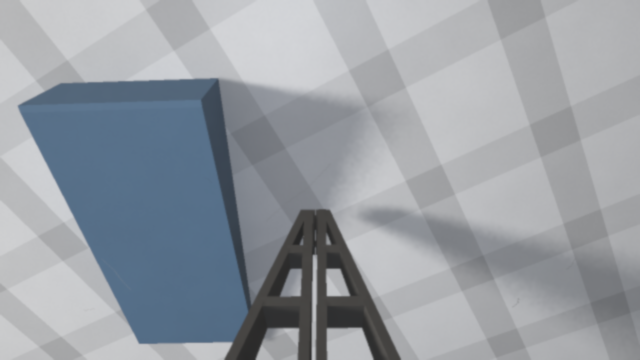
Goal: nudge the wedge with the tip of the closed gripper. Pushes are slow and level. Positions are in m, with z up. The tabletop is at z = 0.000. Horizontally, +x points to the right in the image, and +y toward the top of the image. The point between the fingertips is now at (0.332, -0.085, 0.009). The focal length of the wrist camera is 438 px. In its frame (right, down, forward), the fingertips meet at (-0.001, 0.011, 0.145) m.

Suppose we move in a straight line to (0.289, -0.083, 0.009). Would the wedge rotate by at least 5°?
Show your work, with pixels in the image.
The push goes from (315, 214) to (184, 209).
In the image, it goes mostly left.
The center of mass is at (159, 207).
The push's line passes through the center of mass.
Pushing left, through the center of mass, slides it with almost no turn.
Answer: No.

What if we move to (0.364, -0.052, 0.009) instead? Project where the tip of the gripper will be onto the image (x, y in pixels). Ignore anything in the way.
(421, 118)

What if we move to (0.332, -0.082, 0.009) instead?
(315, 206)
